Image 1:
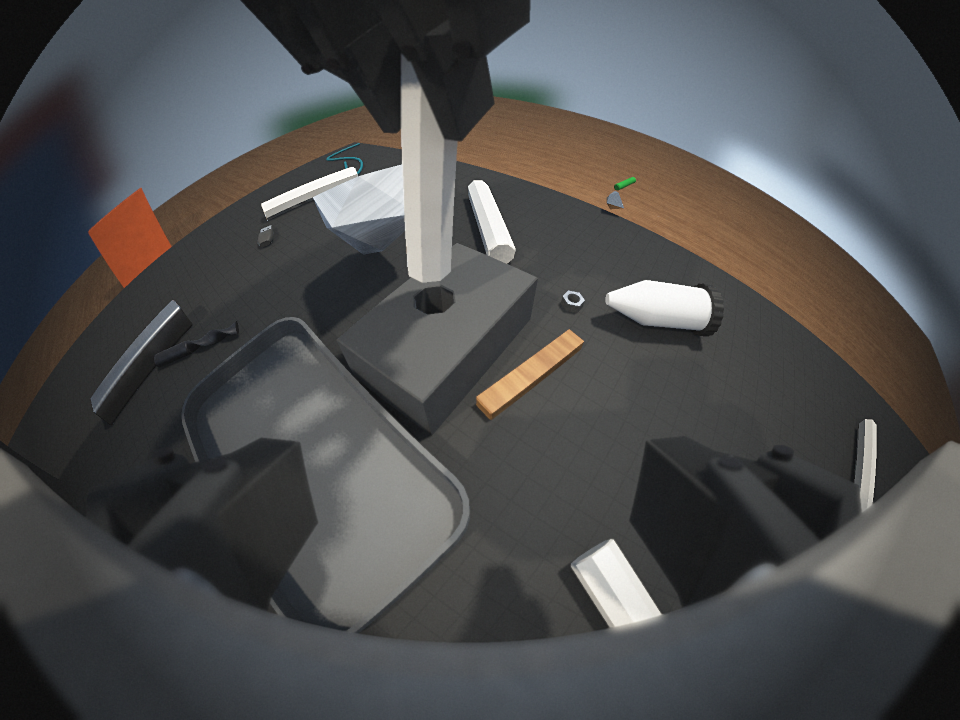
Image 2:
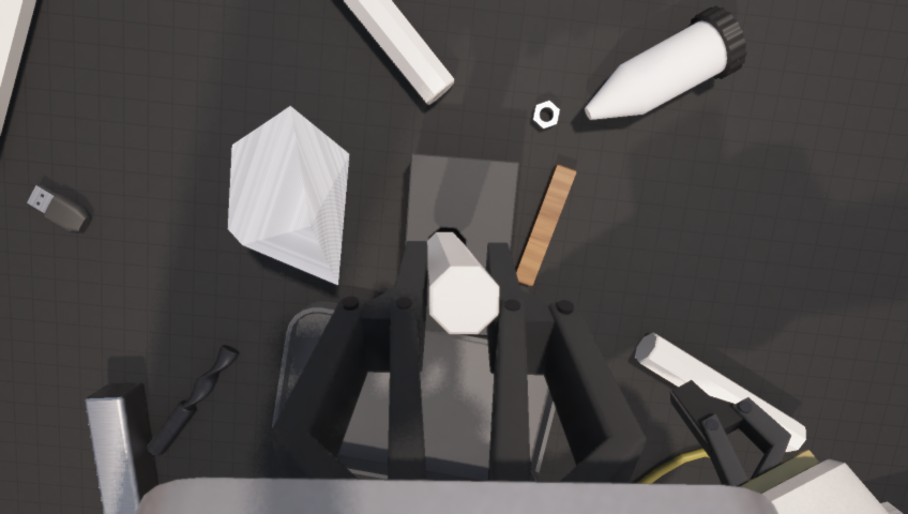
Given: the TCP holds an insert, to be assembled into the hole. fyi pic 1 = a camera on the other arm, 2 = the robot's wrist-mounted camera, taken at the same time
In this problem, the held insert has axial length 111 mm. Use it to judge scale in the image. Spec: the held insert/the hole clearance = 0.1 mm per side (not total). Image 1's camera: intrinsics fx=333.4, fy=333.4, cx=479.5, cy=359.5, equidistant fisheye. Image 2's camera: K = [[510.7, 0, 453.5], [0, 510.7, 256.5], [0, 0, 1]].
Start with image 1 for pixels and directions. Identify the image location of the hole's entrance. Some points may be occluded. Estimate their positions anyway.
(434, 298)
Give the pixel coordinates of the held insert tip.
(428, 269)
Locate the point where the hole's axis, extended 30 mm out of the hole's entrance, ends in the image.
(428, 249)
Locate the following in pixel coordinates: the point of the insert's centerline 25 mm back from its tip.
(428, 223)
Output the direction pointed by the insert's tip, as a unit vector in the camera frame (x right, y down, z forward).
[-0.09, 0.58, 0.81]
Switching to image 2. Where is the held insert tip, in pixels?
(444, 251)
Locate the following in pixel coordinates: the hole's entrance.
(446, 246)
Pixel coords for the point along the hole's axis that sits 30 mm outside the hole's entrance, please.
(446, 256)
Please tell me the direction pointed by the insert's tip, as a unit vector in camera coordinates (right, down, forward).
[-0.07, -0.13, 0.99]
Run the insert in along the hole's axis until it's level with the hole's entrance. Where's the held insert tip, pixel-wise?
(444, 246)
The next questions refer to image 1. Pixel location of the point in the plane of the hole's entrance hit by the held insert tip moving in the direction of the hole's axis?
(432, 297)
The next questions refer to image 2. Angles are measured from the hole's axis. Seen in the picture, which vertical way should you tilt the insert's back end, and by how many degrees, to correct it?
Down, 2.1°
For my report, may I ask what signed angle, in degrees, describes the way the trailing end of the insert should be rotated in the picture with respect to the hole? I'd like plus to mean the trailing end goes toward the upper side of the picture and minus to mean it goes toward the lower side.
-2.1°
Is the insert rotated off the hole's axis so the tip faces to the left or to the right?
Left
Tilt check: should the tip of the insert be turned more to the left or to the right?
right
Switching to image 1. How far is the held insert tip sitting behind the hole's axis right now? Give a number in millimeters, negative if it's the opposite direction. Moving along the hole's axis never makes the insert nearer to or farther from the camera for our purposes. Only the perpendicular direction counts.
1
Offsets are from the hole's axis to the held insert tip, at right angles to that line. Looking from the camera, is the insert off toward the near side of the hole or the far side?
Far side
